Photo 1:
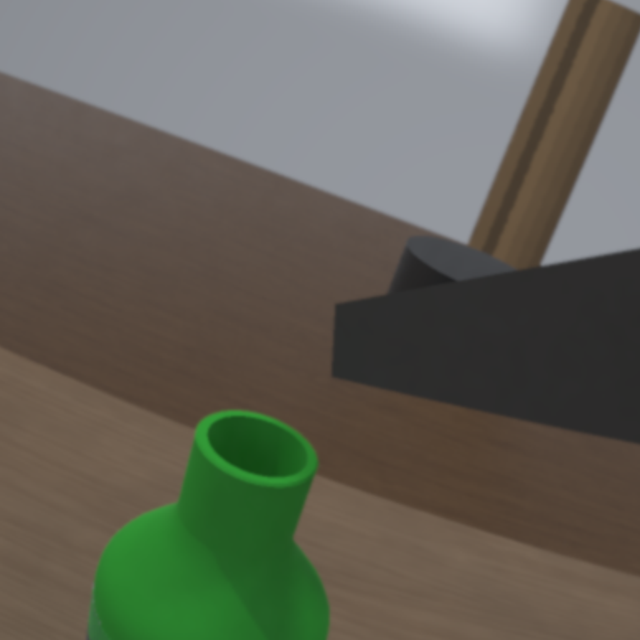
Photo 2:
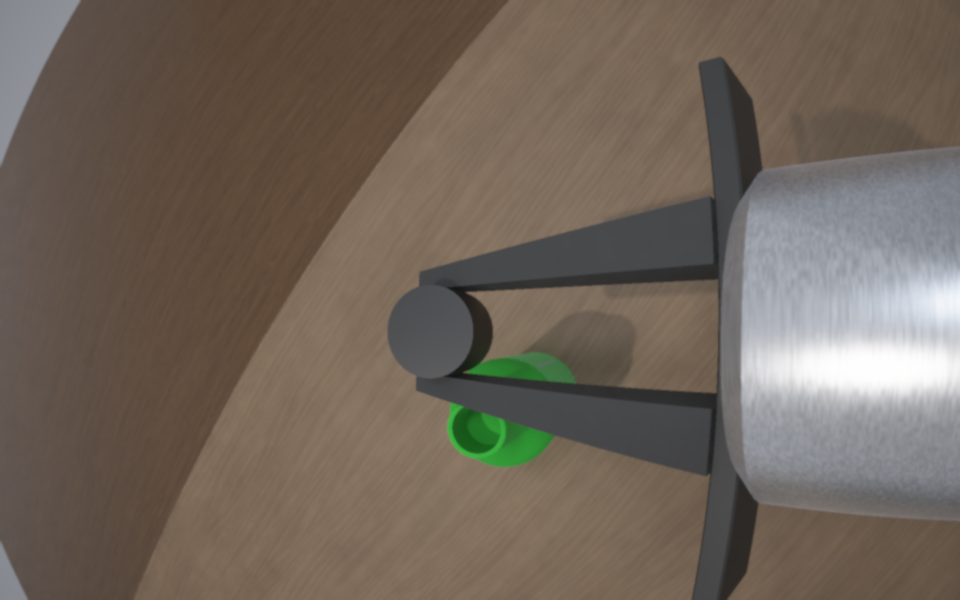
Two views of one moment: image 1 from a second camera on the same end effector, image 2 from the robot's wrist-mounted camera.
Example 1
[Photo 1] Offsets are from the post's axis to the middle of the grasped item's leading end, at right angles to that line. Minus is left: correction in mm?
-25.2 mm

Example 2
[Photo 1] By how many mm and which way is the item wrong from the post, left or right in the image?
25.2 mm right

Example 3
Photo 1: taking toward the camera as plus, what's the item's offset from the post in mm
-24.0 mm

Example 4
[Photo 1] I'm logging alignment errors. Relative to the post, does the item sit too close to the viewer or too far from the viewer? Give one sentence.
It sits too far from the viewer.

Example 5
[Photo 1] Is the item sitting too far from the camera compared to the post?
Yes
